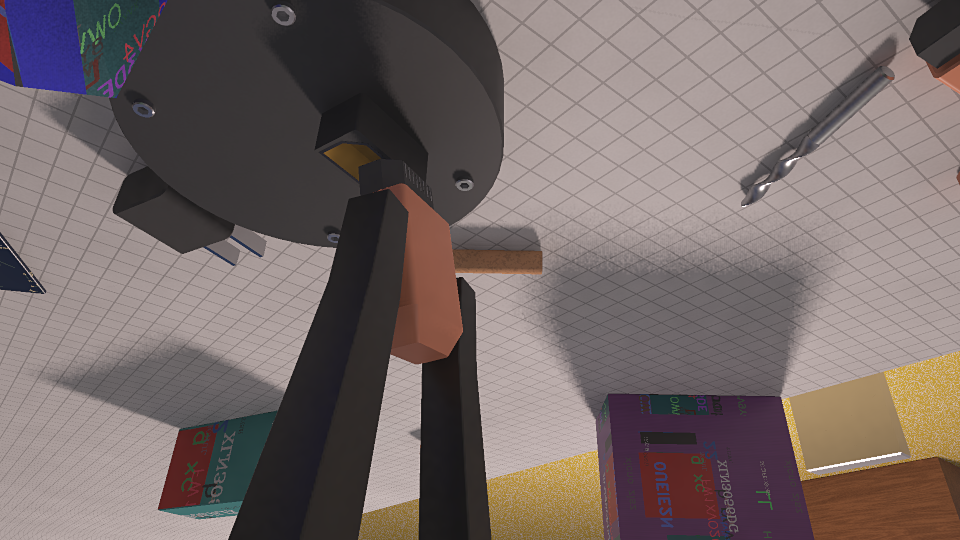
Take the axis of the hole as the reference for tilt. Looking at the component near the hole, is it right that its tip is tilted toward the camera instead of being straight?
Yes
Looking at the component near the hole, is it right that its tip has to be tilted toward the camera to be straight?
No
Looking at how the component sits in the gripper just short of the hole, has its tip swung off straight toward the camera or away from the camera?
Its tip has swung 7° toward the camera.
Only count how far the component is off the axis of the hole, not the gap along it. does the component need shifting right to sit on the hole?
no
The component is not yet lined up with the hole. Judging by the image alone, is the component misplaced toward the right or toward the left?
Toward the right
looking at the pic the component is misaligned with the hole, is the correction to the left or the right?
to the left
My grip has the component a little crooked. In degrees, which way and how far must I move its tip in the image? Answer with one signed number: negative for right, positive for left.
-11°
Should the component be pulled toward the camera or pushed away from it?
pushed
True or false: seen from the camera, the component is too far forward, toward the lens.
True
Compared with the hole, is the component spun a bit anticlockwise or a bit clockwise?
clockwise
